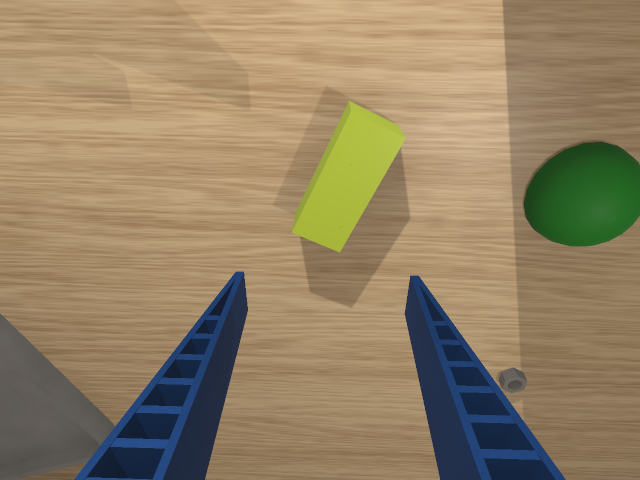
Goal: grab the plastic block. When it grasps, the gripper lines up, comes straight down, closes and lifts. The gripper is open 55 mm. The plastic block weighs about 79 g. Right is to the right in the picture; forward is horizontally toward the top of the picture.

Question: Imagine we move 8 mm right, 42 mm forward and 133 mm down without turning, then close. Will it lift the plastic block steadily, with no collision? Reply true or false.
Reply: false
